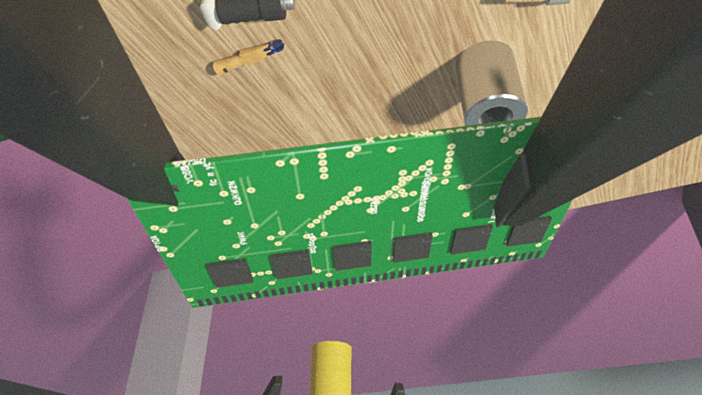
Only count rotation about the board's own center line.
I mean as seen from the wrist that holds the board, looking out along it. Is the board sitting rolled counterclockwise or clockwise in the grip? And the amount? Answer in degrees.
Counterclockwise, 8°
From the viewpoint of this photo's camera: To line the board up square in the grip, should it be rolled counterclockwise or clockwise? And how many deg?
Clockwise, 8°
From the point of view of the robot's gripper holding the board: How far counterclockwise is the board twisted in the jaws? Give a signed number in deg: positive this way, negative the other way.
8
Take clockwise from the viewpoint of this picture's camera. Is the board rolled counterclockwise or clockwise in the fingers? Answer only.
Counterclockwise
